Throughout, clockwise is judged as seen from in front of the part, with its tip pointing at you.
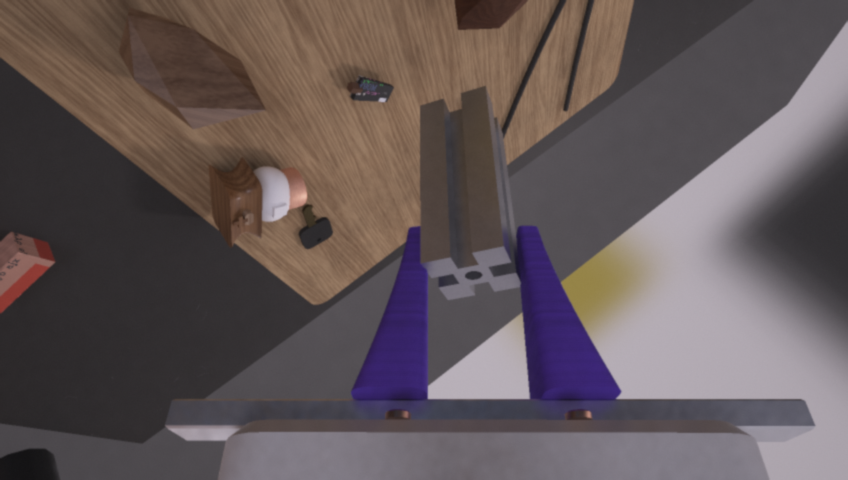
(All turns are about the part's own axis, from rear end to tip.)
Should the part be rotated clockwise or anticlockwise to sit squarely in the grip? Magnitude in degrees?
20 degrees anticlockwise

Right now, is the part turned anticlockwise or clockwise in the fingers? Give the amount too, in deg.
20 degrees clockwise
